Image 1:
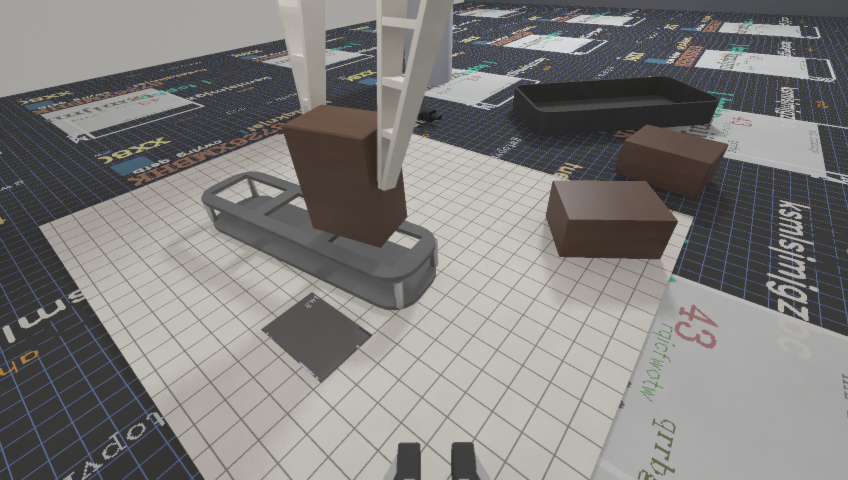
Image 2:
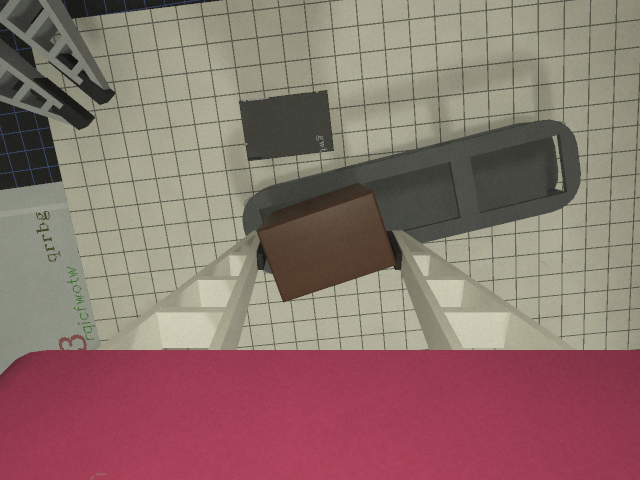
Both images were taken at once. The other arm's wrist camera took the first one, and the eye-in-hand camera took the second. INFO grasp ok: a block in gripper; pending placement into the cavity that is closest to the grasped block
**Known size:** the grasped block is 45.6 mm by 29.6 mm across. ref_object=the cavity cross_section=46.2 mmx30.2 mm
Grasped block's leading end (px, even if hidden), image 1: (360, 223)
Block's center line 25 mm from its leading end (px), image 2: (325, 232)
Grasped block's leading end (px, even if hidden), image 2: (324, 224)

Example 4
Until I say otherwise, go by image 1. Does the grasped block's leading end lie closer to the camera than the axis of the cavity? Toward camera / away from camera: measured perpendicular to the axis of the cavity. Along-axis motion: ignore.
No
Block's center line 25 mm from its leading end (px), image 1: (353, 186)
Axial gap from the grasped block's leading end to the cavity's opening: 8 mm
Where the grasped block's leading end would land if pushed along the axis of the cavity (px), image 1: (362, 234)

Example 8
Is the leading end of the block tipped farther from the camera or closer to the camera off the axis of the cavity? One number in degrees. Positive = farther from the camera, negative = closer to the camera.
0

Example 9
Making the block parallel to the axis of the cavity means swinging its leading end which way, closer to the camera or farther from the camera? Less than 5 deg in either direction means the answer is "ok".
ok
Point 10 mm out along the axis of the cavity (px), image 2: (307, 229)

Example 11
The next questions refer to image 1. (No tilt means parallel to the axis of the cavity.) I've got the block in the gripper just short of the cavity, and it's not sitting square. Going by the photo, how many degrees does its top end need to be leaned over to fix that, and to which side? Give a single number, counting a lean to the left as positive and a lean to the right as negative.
-2°

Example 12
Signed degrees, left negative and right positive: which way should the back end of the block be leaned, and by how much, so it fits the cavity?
+2°
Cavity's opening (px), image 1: (375, 238)

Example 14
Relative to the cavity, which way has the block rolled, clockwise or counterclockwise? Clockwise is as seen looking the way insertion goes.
Counterclockwise
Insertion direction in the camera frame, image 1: [0.03, 0.80, 0.60]
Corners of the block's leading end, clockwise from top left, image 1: (315, 228), (344, 203), (405, 218), (380, 247)

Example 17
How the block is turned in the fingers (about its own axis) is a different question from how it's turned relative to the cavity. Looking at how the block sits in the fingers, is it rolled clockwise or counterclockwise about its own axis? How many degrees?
19 deg counterclockwise
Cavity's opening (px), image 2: (308, 226)
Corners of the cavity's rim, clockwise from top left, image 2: (259, 209), (343, 188), (356, 242), (274, 262)
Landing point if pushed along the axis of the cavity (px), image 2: (324, 221)
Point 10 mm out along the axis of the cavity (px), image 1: (373, 225)
